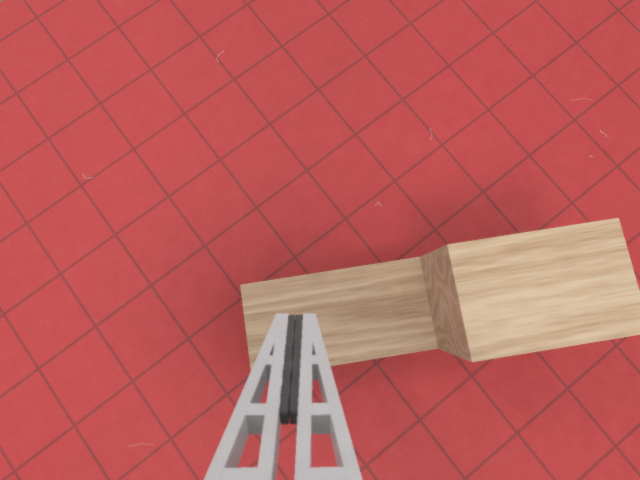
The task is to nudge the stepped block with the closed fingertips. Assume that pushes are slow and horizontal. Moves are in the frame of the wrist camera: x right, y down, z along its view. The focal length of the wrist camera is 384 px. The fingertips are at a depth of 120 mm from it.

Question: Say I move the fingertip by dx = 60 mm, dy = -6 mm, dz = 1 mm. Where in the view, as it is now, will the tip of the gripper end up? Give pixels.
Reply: (486, 299)

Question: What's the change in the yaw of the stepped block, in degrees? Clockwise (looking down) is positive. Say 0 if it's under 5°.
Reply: 0

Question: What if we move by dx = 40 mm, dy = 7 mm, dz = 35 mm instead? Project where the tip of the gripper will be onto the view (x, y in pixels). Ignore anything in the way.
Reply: (399, 317)

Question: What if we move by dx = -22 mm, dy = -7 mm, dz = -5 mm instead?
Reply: (222, 300)

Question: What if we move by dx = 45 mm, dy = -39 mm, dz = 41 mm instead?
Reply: (410, 207)
